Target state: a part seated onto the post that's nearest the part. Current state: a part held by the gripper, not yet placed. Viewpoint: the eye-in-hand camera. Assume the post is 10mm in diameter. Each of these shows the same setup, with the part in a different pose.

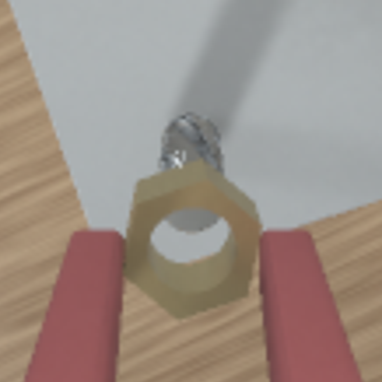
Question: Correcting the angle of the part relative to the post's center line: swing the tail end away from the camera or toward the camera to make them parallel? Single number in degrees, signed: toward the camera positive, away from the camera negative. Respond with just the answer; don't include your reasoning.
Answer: 0
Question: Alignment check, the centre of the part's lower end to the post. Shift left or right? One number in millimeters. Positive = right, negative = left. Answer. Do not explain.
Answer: 0
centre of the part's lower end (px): (188, 224)

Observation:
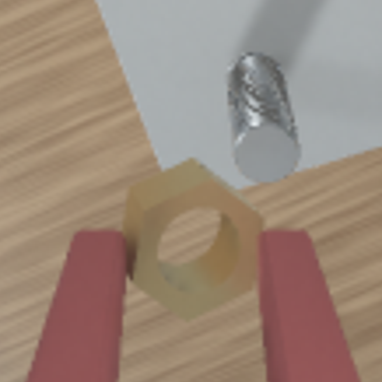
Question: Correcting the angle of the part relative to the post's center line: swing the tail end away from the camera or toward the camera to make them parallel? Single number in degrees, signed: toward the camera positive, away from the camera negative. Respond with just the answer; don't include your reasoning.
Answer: -9
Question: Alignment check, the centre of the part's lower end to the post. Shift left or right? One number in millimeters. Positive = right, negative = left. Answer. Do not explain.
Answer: 13
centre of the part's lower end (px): (180, 224)
